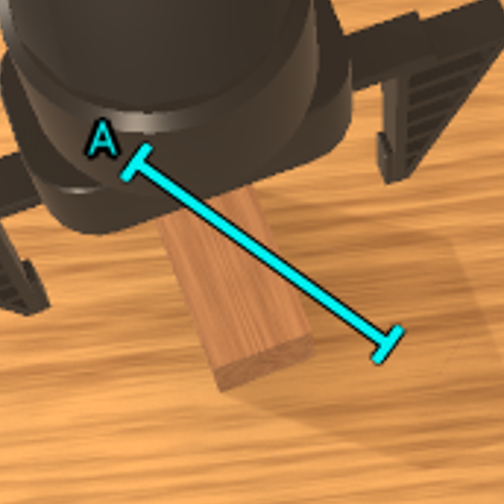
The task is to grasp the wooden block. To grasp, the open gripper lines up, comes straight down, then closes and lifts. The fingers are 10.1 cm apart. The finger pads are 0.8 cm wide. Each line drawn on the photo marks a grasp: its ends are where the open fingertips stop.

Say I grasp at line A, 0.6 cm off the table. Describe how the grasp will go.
It slips out as the fingers close.
